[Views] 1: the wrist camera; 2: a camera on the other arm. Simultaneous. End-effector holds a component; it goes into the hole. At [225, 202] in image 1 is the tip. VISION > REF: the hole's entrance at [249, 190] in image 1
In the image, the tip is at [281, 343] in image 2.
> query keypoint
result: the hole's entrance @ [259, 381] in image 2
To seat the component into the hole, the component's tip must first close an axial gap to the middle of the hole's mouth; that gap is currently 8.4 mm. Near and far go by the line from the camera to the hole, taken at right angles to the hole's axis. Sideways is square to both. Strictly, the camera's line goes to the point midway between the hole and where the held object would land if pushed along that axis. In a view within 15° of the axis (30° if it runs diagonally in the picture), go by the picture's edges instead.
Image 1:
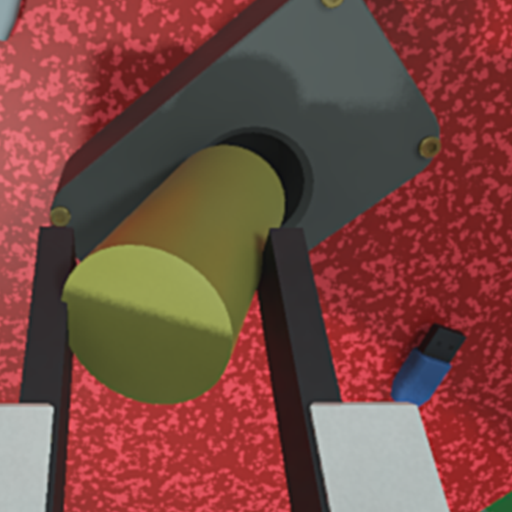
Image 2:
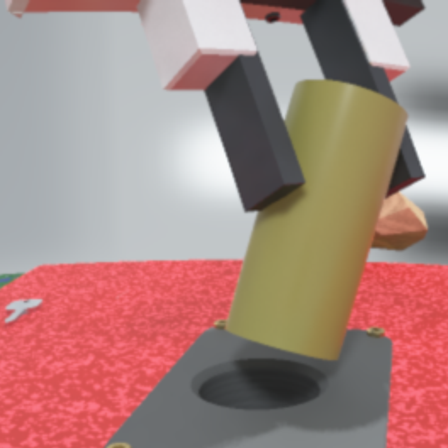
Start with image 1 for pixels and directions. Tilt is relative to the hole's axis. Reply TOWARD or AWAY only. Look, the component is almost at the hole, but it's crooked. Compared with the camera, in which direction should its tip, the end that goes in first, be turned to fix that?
TOWARD

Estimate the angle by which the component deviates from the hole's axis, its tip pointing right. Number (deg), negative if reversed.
17.8

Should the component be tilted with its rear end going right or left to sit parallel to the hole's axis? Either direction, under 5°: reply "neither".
right
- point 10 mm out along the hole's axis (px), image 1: [256, 202]
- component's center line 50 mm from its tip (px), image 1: [170, 287]
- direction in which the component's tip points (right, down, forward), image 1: [0.32, -0.38, 0.87]
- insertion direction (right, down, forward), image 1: [-0.03, -0.40, 0.92]
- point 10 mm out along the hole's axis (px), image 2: [258, 344]
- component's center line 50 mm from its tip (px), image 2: [334, 157]
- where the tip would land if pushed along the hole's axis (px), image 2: [281, 373]
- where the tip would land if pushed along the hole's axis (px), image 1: [221, 191]

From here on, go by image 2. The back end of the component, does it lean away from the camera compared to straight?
Yes

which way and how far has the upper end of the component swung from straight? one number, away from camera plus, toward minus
+13.4°

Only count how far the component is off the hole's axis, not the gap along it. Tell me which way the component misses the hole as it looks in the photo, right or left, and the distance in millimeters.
Right, 6 millimeters
